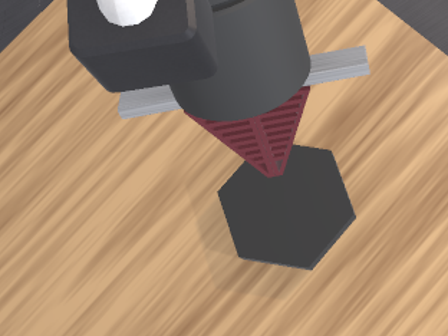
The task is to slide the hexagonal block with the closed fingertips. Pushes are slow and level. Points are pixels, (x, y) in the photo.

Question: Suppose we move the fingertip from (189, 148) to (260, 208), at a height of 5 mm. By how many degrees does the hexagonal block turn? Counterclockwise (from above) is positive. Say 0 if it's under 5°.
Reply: 15
